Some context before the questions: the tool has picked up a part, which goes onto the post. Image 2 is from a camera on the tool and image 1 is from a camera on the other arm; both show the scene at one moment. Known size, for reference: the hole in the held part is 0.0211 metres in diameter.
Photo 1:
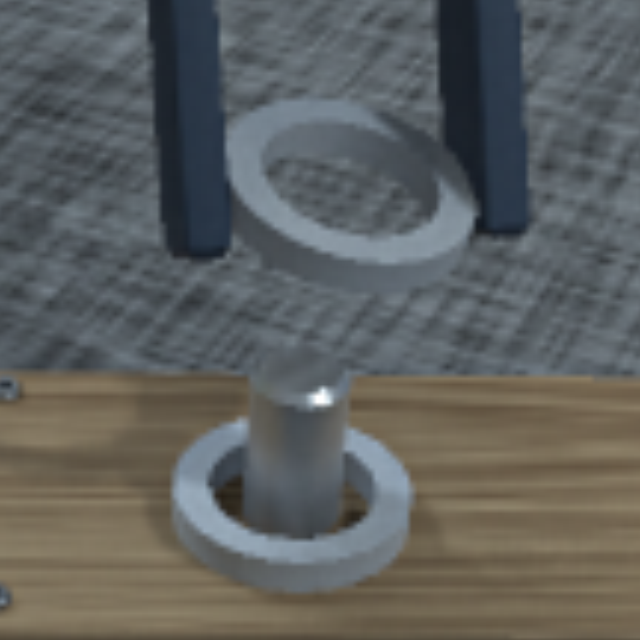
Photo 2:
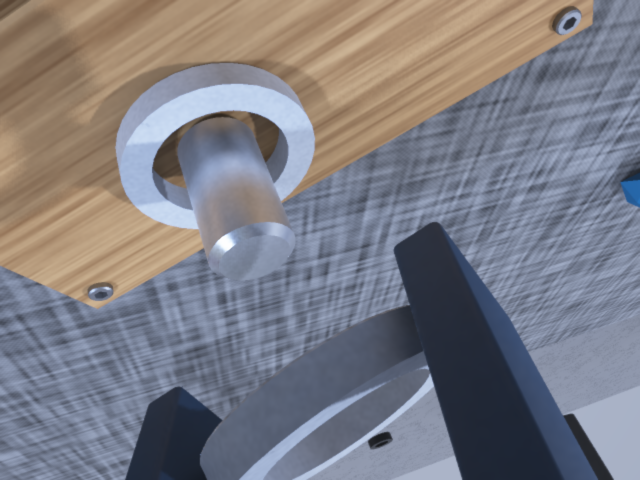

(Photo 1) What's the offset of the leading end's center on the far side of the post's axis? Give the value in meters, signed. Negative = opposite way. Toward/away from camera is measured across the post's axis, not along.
0.0026
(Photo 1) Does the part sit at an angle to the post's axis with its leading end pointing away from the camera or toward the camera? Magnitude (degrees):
Away, 6°
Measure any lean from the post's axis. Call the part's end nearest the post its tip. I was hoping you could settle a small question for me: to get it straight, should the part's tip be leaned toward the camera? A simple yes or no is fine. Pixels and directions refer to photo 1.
Yes
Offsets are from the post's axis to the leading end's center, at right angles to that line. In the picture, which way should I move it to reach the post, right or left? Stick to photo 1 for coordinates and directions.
left
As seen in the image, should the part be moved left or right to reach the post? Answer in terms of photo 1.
Left
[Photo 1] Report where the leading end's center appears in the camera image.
(340,210)
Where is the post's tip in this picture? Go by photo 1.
(301,369)
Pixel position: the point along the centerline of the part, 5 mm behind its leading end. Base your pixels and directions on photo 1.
(351,177)
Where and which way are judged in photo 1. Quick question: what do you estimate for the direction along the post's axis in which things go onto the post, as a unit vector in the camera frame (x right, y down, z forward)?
[-0.02, 0.81, 0.58]
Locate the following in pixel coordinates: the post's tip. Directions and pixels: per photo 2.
(255,258)
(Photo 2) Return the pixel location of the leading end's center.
(324,389)
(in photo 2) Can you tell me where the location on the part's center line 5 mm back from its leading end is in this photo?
(349,428)
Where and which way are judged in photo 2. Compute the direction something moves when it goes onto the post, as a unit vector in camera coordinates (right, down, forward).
[-0.34, -0.77, 0.54]
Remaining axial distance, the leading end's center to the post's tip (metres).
0.0214 m
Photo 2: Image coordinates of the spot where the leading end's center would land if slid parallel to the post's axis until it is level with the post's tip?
(268,240)
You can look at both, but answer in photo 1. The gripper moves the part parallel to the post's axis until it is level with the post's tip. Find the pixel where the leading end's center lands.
(327,359)
